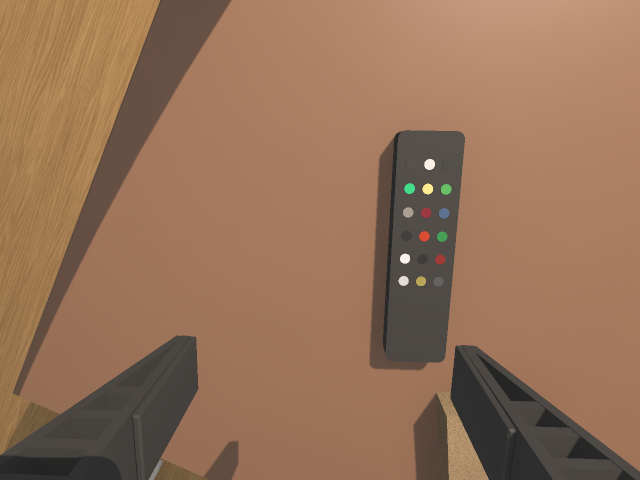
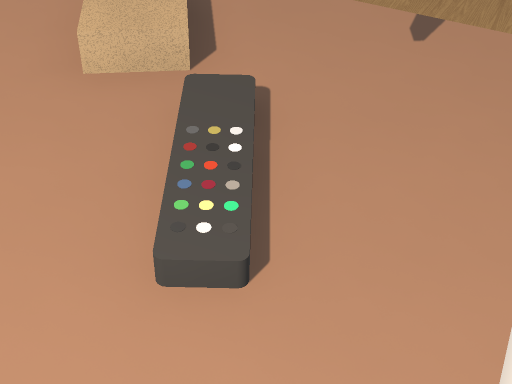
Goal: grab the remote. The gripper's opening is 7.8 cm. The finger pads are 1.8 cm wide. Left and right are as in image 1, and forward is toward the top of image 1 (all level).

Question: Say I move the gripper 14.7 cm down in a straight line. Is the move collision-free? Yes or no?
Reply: Yes
